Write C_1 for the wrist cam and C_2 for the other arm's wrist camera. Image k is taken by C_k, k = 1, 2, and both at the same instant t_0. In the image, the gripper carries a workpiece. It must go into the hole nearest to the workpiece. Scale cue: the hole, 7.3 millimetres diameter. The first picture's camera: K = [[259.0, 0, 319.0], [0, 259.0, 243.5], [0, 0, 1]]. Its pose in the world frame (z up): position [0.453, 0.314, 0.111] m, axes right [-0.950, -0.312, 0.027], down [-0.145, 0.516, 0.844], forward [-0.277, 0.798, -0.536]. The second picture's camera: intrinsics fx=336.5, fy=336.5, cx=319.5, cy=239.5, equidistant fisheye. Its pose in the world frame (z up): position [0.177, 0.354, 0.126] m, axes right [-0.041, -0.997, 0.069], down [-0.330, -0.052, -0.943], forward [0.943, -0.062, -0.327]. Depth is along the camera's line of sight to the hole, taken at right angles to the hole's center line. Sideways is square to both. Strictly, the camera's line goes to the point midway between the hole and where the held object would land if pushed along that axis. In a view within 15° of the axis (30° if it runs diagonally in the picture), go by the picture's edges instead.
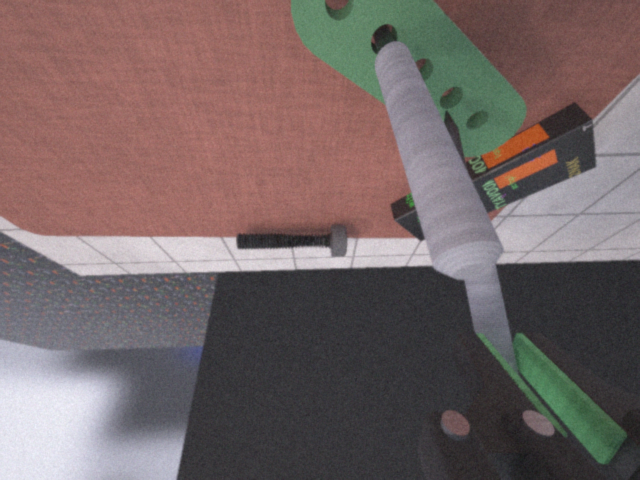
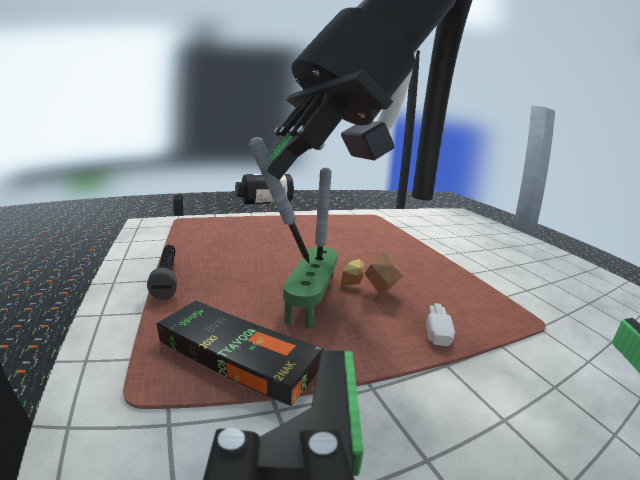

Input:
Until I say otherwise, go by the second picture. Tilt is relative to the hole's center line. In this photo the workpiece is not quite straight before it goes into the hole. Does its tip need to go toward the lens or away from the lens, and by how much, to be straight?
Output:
Toward the lens, 17°

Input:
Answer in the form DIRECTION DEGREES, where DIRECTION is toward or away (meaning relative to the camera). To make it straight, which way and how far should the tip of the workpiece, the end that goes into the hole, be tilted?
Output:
toward 17

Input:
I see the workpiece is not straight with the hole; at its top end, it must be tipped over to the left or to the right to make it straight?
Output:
It must be tipped to the right.

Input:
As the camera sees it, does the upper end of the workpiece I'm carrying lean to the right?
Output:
No

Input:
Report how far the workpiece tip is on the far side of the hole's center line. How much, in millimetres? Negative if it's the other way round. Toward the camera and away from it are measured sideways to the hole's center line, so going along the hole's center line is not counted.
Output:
3
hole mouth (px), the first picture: (451, 98)
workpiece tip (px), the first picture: (446, 110)
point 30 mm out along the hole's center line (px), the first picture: (484, 158)
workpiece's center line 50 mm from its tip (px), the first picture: (478, 265)
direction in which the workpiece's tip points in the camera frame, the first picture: [-0.14, -0.98, 0.10]
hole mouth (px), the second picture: (310, 274)
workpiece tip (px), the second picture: (309, 263)
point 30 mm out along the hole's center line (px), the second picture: (313, 233)
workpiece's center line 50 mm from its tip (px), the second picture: (283, 204)
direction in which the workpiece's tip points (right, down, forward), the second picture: [0.31, 0.77, 0.55]
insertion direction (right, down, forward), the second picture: [-0.07, 0.94, 0.33]
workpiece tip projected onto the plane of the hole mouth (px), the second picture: (308, 272)
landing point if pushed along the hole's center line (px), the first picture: (440, 99)
